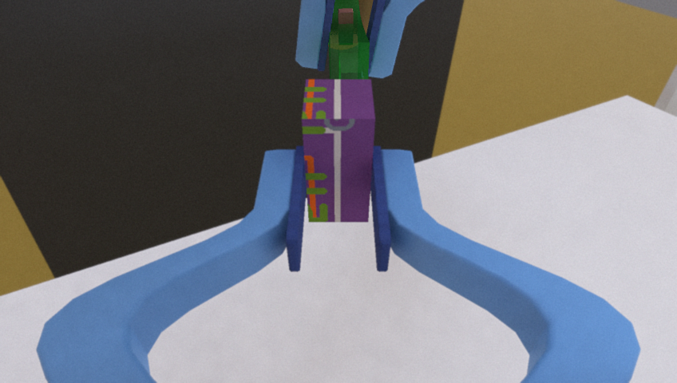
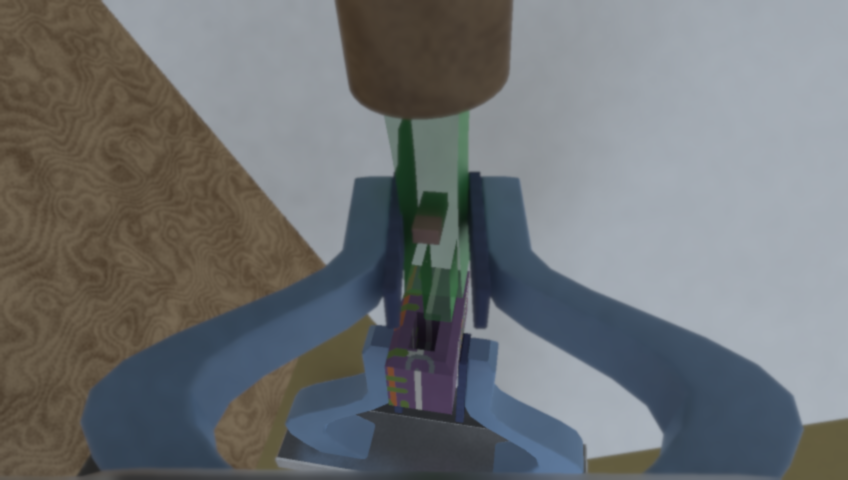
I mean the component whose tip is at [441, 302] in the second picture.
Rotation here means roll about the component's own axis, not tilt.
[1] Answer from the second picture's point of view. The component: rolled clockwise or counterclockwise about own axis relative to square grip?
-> Clockwise
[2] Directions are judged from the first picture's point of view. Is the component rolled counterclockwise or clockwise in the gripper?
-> Counterclockwise
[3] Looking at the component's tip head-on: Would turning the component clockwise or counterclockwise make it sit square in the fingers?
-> Clockwise
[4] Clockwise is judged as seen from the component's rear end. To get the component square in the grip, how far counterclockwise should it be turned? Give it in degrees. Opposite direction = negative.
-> 10
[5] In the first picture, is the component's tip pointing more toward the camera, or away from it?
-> Toward
